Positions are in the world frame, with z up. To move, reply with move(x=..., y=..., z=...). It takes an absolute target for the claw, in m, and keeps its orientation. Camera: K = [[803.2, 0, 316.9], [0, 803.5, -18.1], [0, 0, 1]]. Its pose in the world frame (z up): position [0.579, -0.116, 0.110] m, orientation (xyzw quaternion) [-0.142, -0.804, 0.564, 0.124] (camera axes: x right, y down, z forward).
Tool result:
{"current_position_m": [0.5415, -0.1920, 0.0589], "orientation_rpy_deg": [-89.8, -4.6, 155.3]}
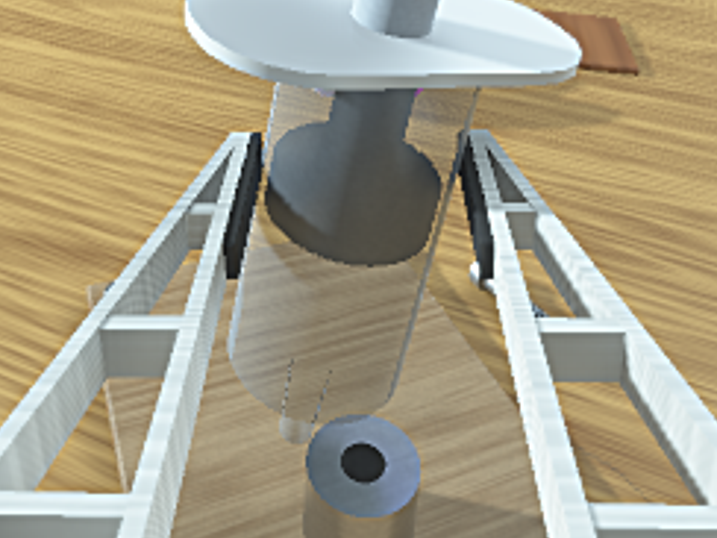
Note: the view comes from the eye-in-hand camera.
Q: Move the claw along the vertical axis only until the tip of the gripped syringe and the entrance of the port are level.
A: move(x=0.5415, y=-0.1920, z=0.0584)
